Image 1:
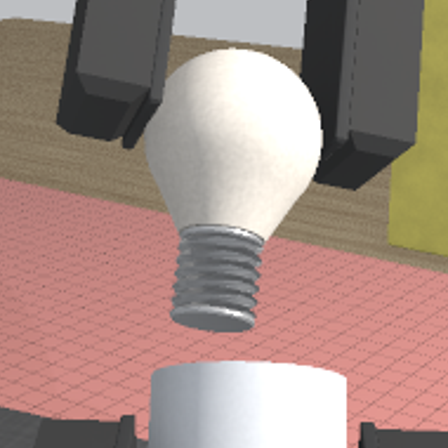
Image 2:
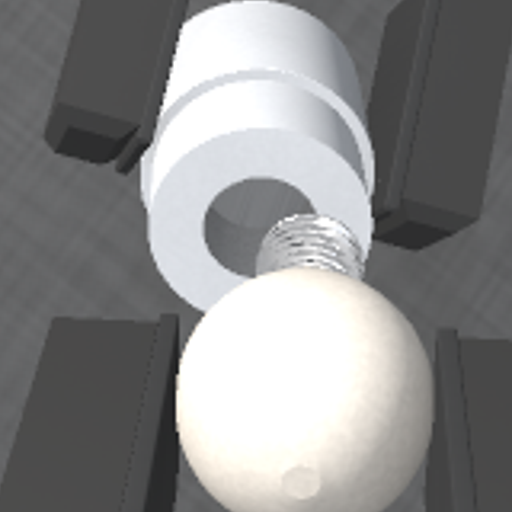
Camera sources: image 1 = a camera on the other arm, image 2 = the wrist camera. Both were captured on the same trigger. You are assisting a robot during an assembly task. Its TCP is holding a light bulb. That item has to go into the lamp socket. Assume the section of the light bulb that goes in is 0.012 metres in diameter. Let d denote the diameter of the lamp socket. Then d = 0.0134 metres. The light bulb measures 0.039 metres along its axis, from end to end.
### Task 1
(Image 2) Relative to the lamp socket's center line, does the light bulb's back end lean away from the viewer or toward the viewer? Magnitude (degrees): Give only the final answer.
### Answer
toward, 1°
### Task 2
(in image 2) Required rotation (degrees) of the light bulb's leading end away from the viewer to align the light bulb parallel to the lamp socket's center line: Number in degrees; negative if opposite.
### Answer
-1
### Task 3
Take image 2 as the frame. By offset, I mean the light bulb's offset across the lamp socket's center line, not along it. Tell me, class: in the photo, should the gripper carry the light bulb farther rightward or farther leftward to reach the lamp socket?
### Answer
It should carry it farther leftward.
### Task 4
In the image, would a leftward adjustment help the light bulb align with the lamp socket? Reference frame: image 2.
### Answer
Yes
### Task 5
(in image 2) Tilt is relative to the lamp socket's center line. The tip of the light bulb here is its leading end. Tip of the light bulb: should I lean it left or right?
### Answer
Left.
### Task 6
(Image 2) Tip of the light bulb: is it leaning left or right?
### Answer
Right.
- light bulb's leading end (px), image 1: x=211, y=322
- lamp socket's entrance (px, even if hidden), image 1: x=248, y=378
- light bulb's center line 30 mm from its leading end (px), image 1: x=235, y=117
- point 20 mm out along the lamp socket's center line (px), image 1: x=252, y=235
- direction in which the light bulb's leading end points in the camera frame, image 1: [-0.11, 0.94, -0.33]
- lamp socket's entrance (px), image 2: x=260, y=228
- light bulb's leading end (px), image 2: x=310, y=257
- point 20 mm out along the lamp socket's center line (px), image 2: x=265, y=324
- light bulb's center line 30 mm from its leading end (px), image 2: x=303, y=419
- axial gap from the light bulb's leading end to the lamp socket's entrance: 7 mm
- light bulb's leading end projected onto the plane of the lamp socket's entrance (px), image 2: x=307, y=226
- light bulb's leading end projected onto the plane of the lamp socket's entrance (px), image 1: x=210, y=375
